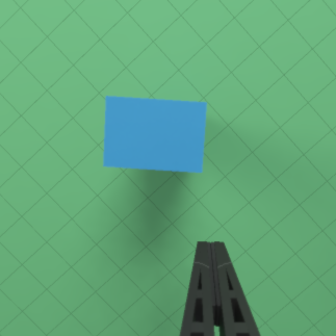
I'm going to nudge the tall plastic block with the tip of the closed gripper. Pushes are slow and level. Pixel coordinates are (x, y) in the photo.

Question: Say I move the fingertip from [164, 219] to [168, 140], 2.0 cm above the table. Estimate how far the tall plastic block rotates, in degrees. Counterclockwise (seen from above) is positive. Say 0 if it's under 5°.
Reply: 0

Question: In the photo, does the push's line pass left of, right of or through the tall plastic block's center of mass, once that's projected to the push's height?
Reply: Through it

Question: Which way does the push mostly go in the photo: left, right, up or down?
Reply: up
